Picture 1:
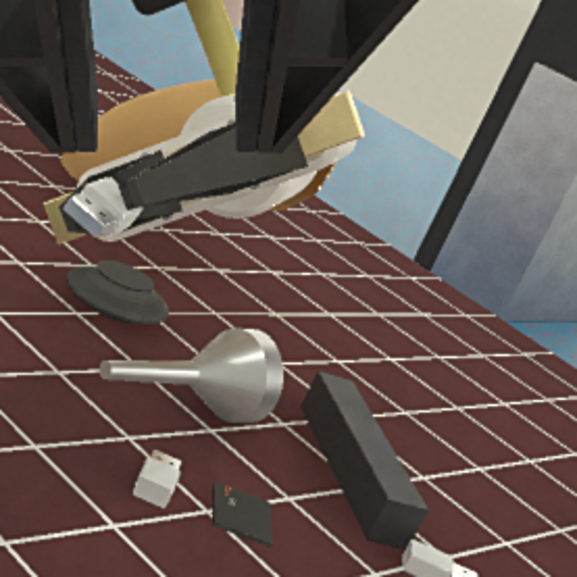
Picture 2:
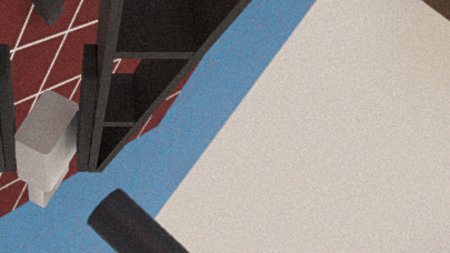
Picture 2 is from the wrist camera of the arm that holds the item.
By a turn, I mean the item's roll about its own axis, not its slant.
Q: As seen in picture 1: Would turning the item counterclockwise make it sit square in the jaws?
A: No
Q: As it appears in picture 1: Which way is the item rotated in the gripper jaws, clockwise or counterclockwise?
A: Counterclockwise
